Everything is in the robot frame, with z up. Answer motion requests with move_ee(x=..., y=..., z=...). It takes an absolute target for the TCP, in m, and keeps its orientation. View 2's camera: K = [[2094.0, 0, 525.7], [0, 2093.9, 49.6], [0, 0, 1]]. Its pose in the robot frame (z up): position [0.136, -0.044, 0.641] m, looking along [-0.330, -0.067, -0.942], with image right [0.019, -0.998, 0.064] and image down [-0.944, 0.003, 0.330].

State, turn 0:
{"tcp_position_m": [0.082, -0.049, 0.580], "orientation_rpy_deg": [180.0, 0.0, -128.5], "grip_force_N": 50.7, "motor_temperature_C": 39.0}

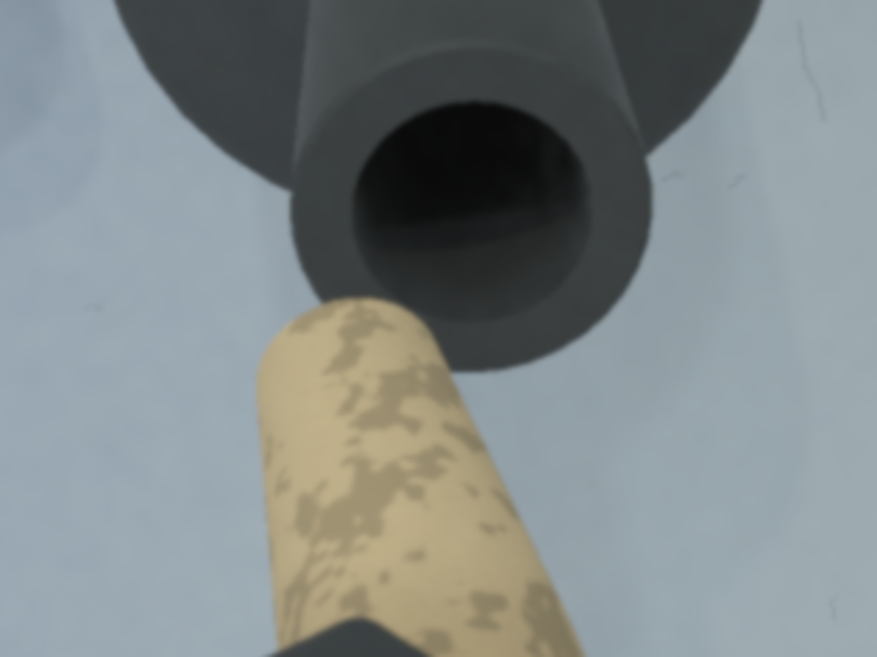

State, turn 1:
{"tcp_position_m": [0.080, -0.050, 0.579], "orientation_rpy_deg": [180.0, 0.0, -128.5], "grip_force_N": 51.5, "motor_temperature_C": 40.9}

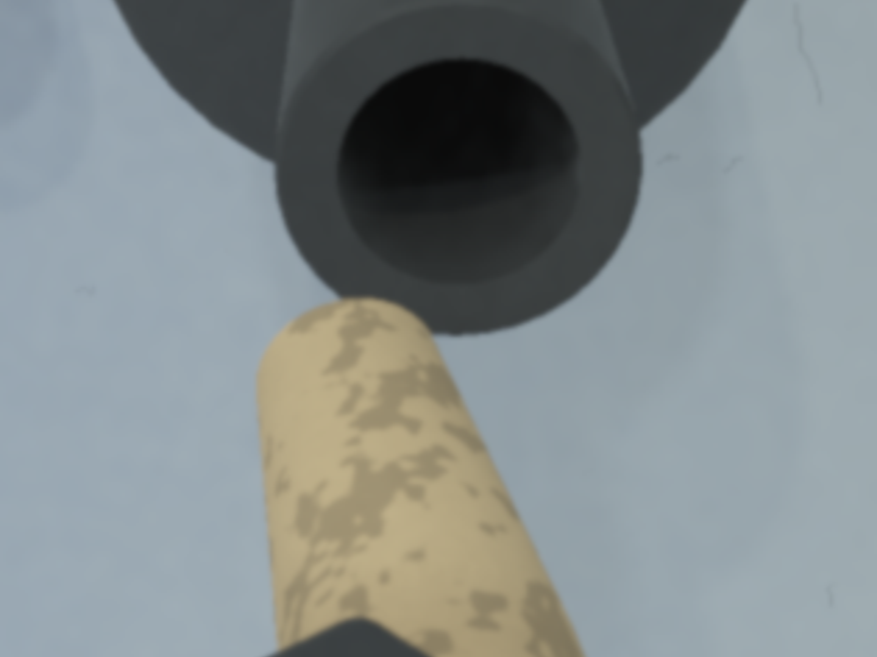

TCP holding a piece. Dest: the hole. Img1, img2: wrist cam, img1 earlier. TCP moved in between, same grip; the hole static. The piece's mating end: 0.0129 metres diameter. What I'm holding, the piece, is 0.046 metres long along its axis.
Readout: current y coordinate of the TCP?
-0.050 m
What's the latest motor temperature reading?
40.9 C
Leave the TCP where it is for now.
move_ee(x=0.080, y=-0.050, z=0.579)
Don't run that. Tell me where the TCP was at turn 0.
[0.082, -0.049, 0.580]
